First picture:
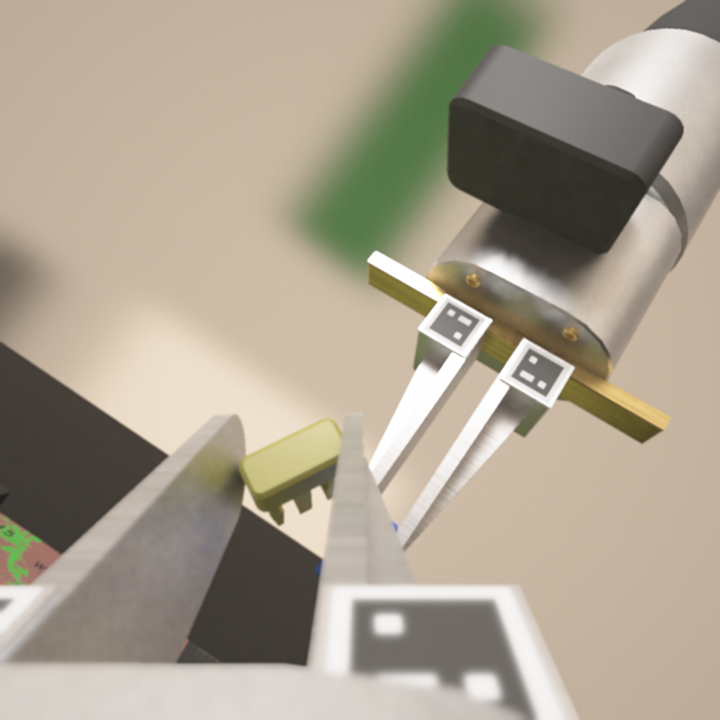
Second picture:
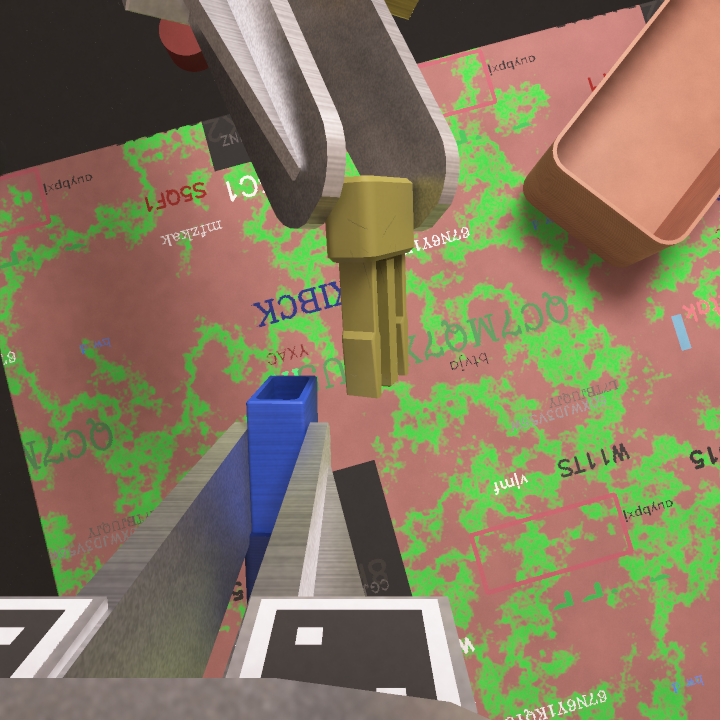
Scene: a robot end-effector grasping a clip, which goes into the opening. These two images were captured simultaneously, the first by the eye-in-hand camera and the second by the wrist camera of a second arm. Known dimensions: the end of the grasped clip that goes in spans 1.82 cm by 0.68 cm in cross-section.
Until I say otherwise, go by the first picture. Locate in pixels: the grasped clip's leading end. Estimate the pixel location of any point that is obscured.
(300, 500)

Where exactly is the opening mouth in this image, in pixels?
(357, 548)

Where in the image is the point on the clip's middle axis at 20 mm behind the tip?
(298, 481)

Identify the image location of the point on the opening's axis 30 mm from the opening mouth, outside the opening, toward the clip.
(352, 531)

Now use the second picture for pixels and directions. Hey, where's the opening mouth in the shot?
(284, 387)

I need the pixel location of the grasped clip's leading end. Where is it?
(379, 383)

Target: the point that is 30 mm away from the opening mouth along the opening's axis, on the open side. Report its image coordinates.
(280, 238)

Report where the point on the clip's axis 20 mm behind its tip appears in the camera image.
(374, 285)

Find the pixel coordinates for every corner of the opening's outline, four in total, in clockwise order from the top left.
(274, 376), (310, 376), (297, 399), (254, 399)

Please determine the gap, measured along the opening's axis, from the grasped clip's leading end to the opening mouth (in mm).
1.0 mm

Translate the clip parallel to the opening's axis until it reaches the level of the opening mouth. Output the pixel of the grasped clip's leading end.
(379, 388)

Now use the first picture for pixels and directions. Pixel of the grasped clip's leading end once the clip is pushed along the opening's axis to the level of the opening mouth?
(301, 501)

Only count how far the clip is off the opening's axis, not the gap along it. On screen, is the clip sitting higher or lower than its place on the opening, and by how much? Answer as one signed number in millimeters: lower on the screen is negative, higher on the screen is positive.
+12.1 mm

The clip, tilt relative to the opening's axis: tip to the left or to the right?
Left

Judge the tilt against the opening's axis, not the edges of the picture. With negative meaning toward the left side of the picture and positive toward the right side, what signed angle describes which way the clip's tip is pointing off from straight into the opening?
-5°

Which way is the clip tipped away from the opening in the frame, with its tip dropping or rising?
dropping

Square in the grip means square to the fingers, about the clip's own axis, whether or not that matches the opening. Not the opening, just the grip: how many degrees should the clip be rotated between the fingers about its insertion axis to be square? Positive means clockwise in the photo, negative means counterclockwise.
29°

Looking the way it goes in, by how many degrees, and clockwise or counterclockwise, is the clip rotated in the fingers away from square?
It's rotated 29° counterclockwise away from square.

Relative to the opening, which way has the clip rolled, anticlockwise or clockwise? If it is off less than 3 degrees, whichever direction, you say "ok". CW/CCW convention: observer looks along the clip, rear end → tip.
Clockwise

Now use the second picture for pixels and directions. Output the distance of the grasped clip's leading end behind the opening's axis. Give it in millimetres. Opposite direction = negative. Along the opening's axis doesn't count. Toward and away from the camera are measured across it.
-2.0
